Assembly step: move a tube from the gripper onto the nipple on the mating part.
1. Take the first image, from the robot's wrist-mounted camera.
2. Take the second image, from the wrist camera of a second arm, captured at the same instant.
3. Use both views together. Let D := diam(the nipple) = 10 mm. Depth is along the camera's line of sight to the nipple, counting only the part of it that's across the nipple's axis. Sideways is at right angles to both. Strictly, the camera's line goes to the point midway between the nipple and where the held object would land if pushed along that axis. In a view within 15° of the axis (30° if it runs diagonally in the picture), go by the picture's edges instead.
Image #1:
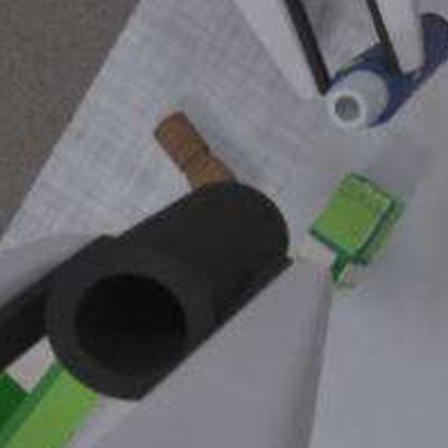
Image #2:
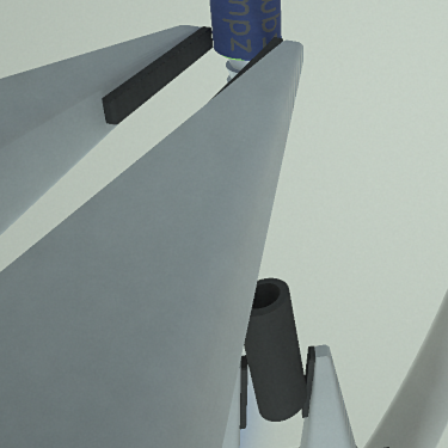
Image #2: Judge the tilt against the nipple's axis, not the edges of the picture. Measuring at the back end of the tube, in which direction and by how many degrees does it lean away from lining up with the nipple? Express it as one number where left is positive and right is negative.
-6.1°
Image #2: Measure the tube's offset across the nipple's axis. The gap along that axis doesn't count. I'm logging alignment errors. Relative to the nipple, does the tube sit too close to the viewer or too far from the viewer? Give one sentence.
It sits too far from the viewer.
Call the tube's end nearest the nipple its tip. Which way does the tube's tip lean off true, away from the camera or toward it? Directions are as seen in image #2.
Away
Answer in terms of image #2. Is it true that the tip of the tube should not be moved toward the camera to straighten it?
No
